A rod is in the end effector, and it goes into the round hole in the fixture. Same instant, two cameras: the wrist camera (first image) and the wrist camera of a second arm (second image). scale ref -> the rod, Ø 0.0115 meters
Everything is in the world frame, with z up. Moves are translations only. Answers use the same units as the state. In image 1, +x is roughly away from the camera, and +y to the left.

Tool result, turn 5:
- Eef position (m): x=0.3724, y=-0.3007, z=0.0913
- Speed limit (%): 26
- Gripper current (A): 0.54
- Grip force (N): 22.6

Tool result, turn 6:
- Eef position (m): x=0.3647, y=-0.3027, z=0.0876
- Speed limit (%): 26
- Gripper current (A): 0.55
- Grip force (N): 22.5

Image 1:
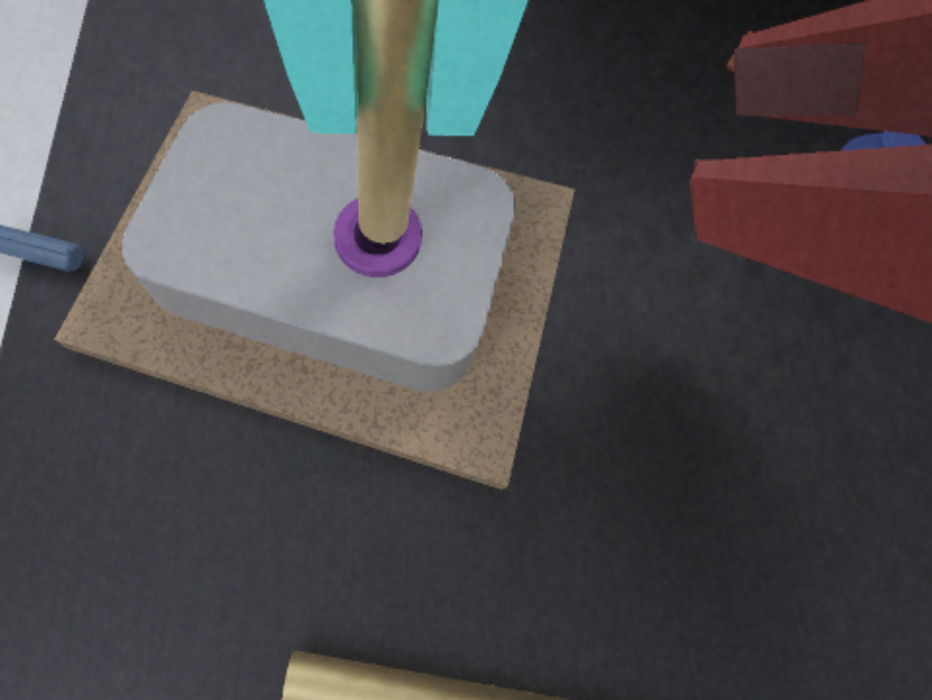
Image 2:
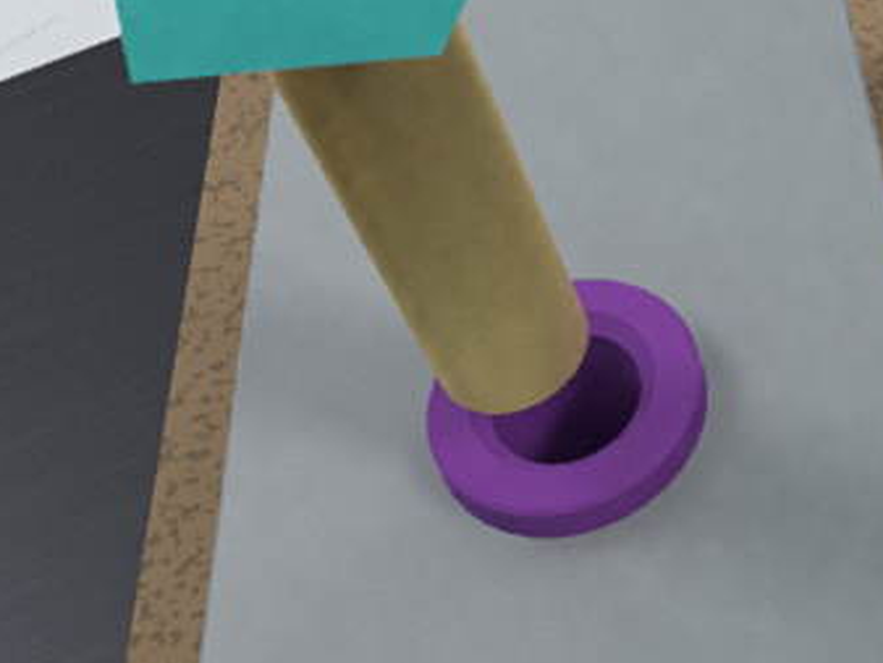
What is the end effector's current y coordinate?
-0.3027
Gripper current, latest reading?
0.55 A
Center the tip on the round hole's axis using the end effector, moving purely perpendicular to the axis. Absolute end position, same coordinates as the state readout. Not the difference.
x=0.3668, y=-0.3011, z=0.0876
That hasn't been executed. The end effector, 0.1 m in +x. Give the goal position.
x=0.4647, y=-0.3027, z=0.0876
